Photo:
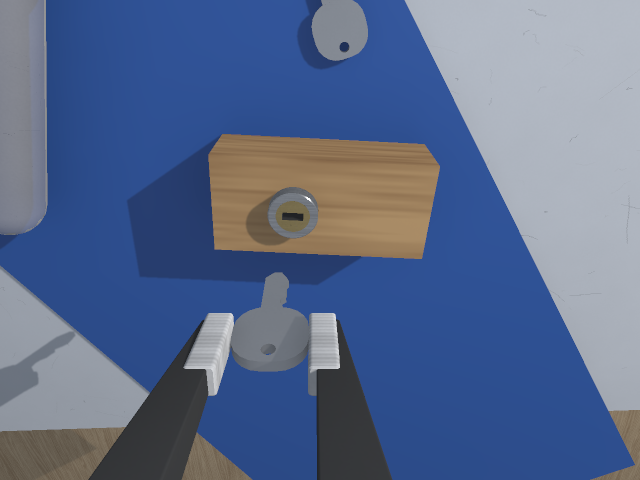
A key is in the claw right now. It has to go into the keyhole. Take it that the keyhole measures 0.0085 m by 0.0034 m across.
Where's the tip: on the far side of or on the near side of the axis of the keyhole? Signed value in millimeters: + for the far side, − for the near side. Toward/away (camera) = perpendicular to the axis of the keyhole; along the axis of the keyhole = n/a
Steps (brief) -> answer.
Tip at (278, 275), keyhole at (292, 216)
Gap along the axis ≈ 35.9 mm
Pushed straight in, it lands at (285, 226)
Its miss has a component of 10.2 px to the far side
Scale that way ≈ 2.19 px/mm
Offset = 10.2 / 2.19 = 4.7 mm
So: +4.7

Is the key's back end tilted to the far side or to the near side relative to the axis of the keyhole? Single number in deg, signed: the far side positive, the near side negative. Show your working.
Tip at (278, 275)
30 mm back along its center line: (270, 339)
If it were straight, that would be at (270, 336)
The difference has a component of 3.1 px to the far side
At about 2.74 px/mm, that's 3.1 / 2.74 = 1.1 mm
Its back end leans asin(1.1 / 30) = 2° that way, so its tip points to the near side
So: +2

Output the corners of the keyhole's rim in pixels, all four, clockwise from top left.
(282, 212), (303, 213), (303, 220), (282, 219)

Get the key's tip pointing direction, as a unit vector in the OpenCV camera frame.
[0.01, -0.51, 0.86]

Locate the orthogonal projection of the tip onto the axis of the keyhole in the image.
(287, 265)
